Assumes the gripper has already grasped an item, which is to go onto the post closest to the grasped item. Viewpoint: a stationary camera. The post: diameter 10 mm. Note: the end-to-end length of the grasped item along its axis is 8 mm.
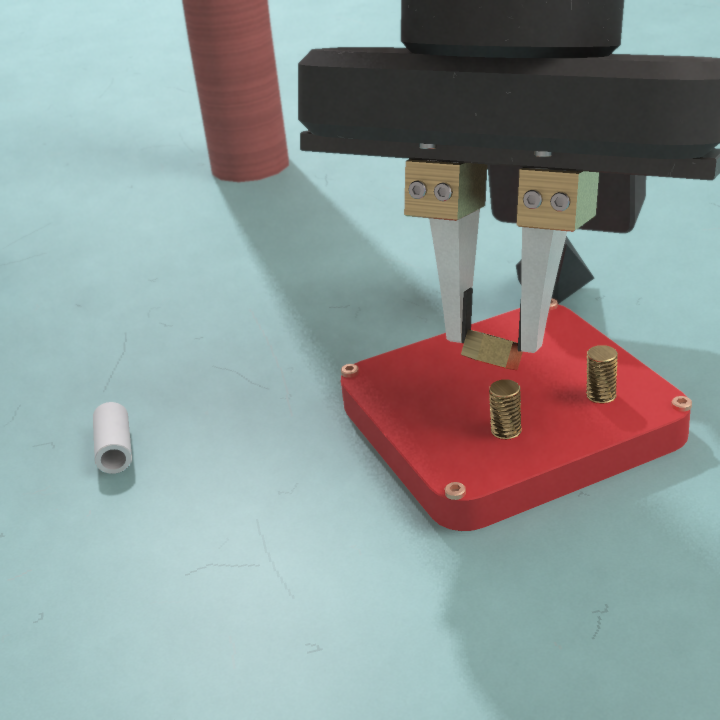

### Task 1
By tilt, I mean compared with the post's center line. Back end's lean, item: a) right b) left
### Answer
a
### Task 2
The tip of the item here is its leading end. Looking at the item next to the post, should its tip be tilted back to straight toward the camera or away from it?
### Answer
Its tip should be tilted back away from the camera.
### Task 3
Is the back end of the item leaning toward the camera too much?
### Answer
No
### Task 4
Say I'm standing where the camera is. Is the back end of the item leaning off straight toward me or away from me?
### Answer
Away
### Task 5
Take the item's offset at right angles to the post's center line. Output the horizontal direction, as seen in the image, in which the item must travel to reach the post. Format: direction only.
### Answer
right
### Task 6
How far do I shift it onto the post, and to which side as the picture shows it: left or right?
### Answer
5 mm to the right
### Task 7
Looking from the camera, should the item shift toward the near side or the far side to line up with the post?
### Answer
Near side
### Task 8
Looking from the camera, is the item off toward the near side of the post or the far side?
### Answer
Far side
